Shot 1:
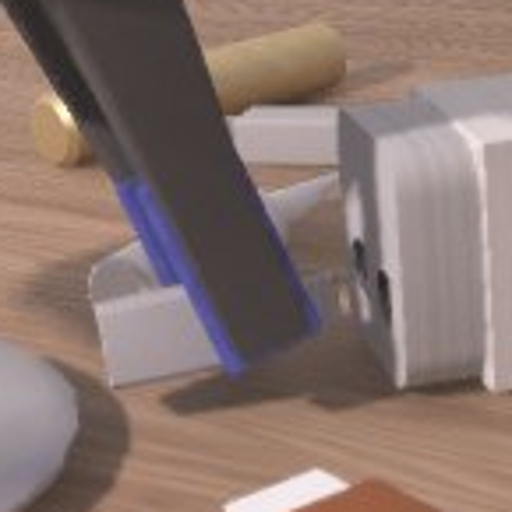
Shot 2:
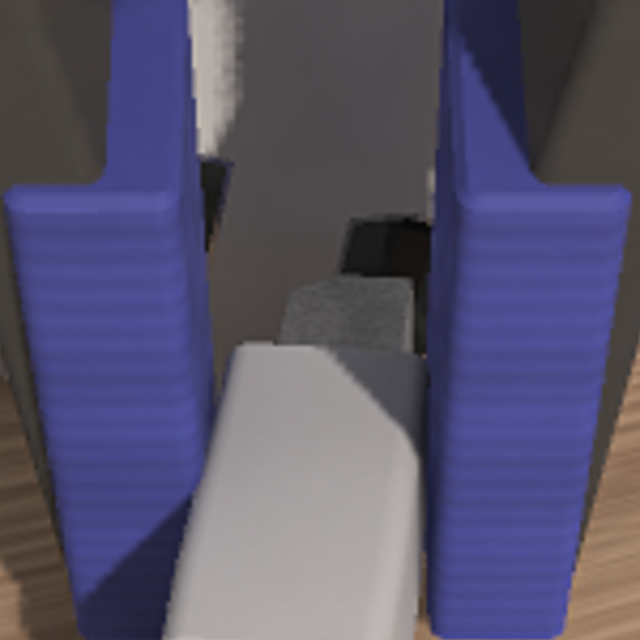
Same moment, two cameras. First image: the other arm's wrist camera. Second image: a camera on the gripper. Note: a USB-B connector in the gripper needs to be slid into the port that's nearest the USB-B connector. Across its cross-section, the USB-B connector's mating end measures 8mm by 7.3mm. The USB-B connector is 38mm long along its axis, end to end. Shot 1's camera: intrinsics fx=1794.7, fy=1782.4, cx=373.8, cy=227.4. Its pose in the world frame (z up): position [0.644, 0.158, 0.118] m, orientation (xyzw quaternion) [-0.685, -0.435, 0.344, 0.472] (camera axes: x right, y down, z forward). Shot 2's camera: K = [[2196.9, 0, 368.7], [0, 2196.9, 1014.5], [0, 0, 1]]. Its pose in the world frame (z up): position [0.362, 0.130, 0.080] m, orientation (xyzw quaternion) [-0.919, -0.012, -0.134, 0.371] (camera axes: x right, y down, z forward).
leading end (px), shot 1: (334, 297)
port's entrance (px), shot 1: (384, 295)
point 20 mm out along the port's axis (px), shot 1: (263, 313)
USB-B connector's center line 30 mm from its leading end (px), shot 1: (152, 336)
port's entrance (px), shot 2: (403, 284)
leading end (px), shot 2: (351, 334)
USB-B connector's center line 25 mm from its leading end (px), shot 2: (305, 587)
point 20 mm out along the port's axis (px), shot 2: (386, 448)
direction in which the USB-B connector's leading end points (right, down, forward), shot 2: [0.09, -0.74, 0.66]
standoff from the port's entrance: 0.8 cm
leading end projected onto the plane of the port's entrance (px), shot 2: (359, 275)
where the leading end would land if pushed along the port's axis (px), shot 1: (380, 291)

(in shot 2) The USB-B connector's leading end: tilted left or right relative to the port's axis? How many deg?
right, 1°

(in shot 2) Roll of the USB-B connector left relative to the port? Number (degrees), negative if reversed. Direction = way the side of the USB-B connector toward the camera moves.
14

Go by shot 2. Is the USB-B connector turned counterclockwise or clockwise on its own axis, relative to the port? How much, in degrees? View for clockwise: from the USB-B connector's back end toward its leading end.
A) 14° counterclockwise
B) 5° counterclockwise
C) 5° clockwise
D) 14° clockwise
A

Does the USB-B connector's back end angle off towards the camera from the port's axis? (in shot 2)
no

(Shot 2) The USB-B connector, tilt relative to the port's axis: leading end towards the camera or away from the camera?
towards

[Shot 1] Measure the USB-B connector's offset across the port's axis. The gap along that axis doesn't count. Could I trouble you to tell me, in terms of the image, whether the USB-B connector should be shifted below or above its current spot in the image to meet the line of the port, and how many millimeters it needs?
Below, 1 mm
